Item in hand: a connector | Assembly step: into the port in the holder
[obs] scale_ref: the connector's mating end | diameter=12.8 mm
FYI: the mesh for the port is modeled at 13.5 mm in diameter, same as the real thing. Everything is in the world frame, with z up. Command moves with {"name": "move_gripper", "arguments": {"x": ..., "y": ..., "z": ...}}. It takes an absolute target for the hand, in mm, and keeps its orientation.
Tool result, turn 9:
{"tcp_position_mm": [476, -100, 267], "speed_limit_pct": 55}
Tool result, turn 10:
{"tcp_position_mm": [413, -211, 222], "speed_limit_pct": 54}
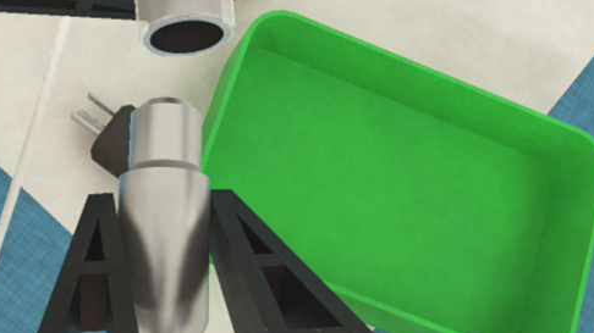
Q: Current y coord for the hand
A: -211 mm
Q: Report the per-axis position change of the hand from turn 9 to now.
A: [-63, -111, -45]
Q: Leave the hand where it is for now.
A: {"name": "move_gripper", "arguments": {"x": 413, "y": -211, "z": 222}}
